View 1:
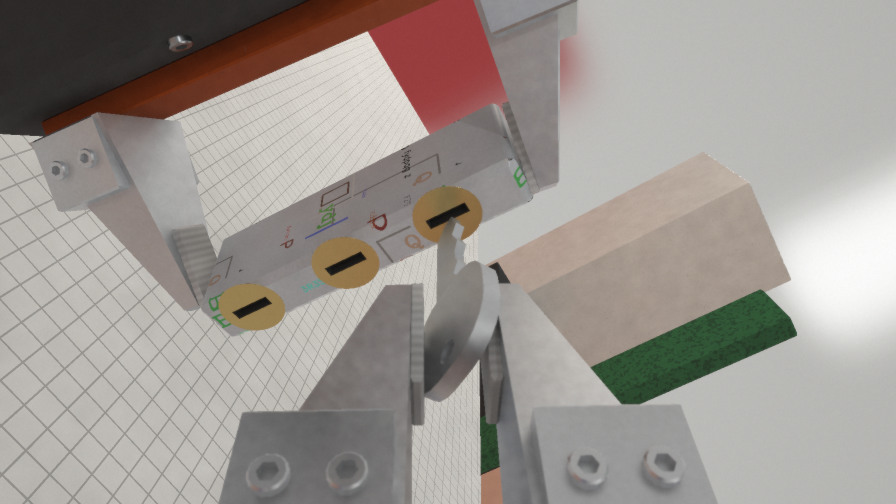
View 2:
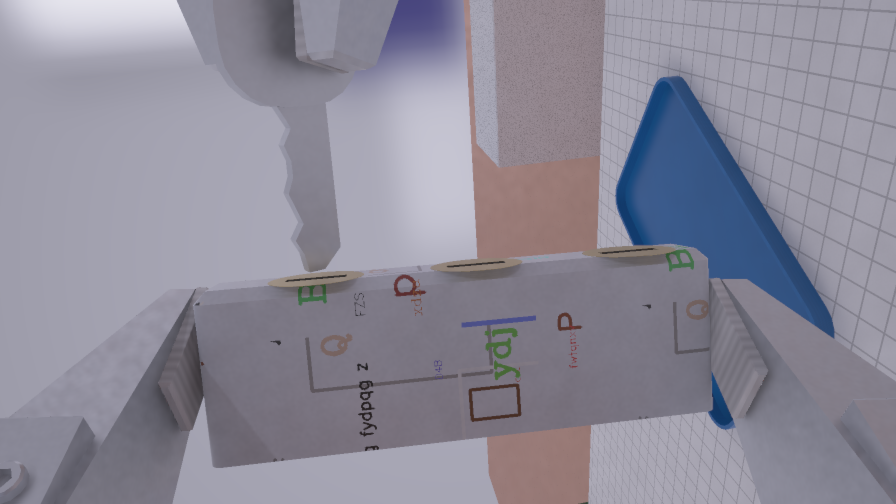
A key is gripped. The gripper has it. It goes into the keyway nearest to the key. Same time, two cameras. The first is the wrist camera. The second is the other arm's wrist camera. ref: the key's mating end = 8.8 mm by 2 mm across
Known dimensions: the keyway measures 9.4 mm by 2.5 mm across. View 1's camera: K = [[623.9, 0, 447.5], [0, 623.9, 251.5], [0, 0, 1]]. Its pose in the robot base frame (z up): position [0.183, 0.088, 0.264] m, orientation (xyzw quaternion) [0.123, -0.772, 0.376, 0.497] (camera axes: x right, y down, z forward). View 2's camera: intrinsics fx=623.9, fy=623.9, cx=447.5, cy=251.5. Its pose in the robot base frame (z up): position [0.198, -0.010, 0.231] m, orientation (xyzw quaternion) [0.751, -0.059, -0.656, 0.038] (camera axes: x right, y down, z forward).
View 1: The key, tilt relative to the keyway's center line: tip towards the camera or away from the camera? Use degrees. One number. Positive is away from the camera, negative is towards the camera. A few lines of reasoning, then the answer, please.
Tip at (452, 223)
30 mm back along its center line: (454, 307)
If it were straight, that would be at (466, 326)
The difference has a component of 18.5 px towards the camera
At about 4.15 px/mm, that's 18.5 / 4.15 = 4.5 mm
Its rear end leans asin(4.5 / 30) = 9° that way, so its tip points away from the camera
=> 9
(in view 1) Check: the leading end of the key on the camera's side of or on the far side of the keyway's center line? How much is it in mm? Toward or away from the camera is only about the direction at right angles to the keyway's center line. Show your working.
View 1: tip at (452, 223), keyway at (447, 215)
View 2: tip at (314, 269), keyway at (316, 278)
Let g be the gap along the axis, d the offset away from view 1's camera, and s the offset to the right in view 1
s ≈ 0.7 mm
In view 1 it looks 1.7 mm out along the axis: 0.59 g + 0.81 d = 1.7
In view 2 it looks 1.4 mm out along the axis: 0.99 g + 0.11 d + 0.06 s = 1.4
Solving: g = 1.2 mm, d = 1.2 mm
=> Far side, 1.2 mm
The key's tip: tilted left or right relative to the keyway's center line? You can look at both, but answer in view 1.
Right
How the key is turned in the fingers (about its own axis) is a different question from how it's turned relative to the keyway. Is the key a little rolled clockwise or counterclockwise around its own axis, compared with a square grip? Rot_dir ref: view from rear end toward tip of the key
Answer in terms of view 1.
Clockwise
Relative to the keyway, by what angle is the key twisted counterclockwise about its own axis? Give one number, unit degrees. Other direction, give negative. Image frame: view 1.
31
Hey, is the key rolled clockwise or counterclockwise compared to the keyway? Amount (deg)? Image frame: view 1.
Counterclockwise, 31°
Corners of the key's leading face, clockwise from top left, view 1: (451, 216), (459, 220), (452, 230), (444, 226)
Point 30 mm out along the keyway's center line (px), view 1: (461, 316)
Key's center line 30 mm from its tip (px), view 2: (291, 72)
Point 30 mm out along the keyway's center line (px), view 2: (297, 82)
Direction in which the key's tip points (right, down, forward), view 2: [0.06, 0.96, 0.26]
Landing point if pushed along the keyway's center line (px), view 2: (315, 277)
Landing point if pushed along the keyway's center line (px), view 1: (451, 219)
